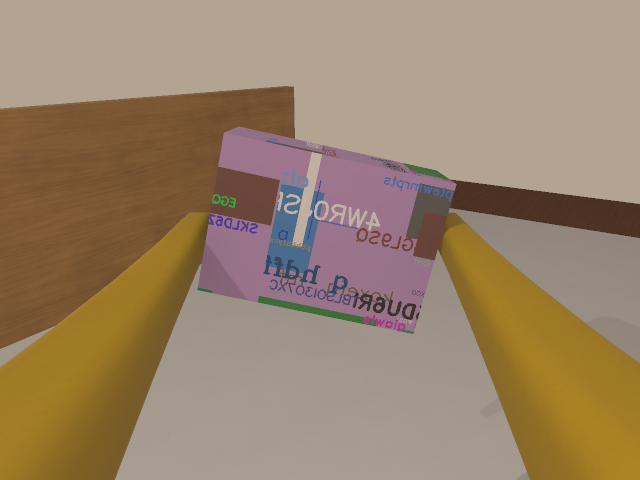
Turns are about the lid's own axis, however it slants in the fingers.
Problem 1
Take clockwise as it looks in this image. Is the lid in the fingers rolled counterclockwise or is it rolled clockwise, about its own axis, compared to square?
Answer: Clockwise
